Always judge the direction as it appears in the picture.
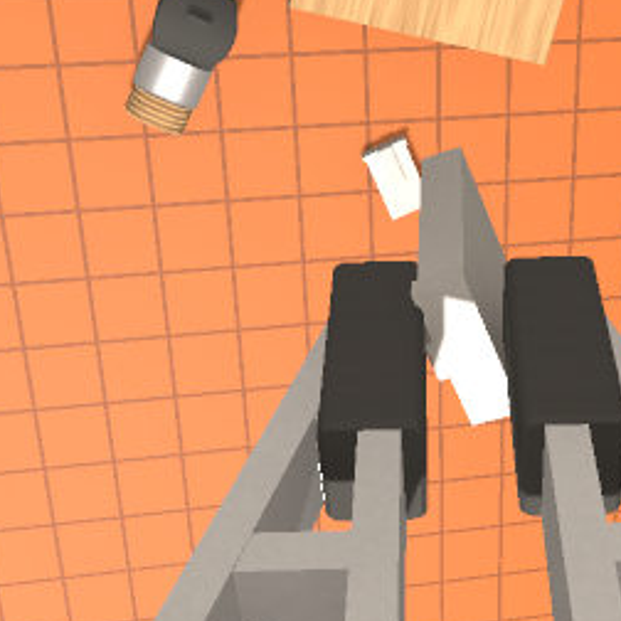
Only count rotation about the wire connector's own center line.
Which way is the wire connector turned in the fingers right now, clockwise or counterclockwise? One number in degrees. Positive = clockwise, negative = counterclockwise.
-19
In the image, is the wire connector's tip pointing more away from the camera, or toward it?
Away
